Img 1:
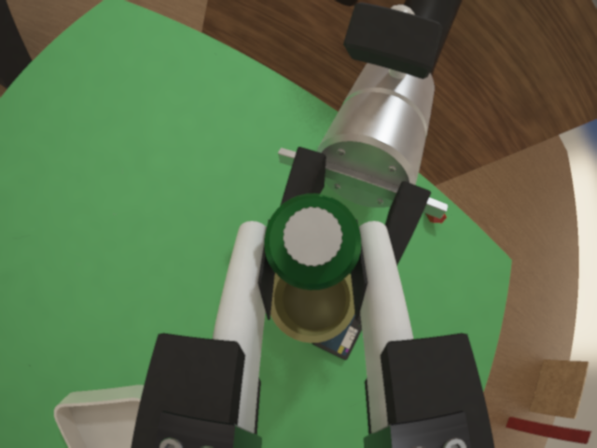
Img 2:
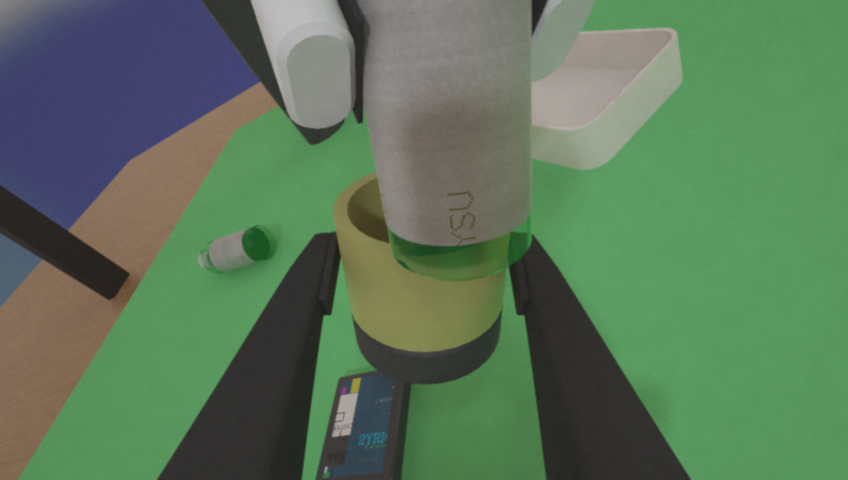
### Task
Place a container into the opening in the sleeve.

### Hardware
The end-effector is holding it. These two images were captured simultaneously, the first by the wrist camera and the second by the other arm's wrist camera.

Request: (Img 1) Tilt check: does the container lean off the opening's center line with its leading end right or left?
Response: Left

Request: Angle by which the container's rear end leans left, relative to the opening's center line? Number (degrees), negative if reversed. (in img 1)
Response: -3

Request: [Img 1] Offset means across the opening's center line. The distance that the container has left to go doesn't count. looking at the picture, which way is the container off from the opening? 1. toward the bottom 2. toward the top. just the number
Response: 2

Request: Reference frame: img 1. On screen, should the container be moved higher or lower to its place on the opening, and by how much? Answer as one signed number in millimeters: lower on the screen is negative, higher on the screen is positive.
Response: -23.9 mm

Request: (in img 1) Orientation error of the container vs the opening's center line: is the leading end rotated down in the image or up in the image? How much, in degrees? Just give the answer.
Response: 7° up

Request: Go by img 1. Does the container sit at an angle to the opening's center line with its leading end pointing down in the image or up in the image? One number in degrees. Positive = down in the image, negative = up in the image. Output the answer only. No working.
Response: -7
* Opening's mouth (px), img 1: (311, 298)
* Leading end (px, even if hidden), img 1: (312, 251)
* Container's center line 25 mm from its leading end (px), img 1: (312, 248)
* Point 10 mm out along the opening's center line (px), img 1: (310, 298)
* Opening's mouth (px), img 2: (422, 201)
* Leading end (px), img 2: (460, 246)
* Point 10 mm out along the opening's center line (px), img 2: (420, 167)
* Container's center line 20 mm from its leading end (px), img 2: (452, 158)
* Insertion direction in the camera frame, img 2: [0.04, 0.81, 0.58]
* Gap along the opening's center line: 1.8 mm
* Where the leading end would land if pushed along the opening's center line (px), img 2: (460, 253)
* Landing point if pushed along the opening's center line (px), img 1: (312, 252)
